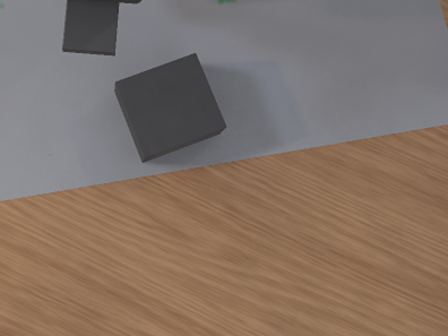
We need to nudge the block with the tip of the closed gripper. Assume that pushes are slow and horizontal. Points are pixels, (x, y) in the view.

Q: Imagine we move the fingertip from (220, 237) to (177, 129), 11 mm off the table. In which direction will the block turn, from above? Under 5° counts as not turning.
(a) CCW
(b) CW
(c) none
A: c
